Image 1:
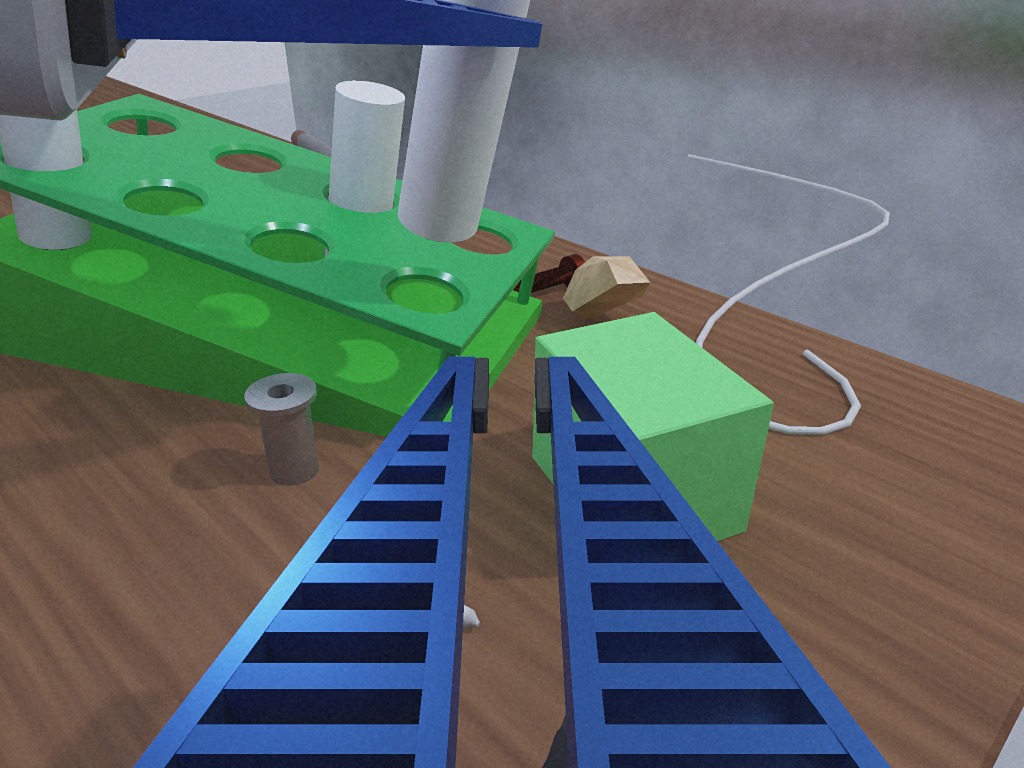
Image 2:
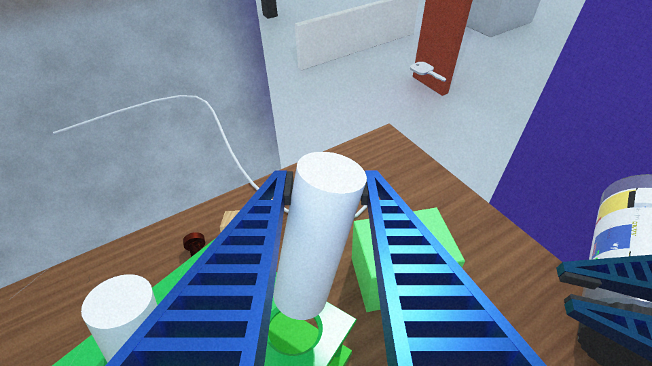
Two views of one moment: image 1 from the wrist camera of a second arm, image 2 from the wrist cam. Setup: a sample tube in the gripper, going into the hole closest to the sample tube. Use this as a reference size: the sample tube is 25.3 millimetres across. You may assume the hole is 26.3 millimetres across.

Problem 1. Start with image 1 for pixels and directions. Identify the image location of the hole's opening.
(425, 289)

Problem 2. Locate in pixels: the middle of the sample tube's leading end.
(437, 221)

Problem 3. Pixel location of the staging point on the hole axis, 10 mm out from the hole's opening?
(429, 262)

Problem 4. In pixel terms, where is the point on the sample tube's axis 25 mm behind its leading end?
(451, 148)

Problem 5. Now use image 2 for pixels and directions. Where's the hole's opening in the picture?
(293, 327)

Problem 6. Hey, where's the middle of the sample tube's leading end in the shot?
(299, 297)

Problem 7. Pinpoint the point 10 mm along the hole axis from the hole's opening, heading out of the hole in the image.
(294, 316)

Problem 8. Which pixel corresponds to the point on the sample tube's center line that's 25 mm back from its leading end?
(308, 262)

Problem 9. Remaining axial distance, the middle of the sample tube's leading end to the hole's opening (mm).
25.5 mm

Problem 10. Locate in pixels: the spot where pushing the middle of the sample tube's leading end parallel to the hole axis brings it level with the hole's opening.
(297, 327)

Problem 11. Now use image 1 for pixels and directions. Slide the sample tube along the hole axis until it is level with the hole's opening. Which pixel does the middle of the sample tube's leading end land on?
(426, 292)

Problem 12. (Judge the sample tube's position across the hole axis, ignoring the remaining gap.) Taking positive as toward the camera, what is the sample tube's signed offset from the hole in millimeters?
+2.0 mm

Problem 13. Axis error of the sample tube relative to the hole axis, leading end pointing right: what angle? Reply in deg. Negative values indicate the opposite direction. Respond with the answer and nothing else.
-2

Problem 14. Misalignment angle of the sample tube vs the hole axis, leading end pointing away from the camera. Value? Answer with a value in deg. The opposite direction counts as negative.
6

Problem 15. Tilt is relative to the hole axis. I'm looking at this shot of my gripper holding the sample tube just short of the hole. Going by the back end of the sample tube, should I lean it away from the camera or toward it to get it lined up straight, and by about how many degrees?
Away from the camera, 6°
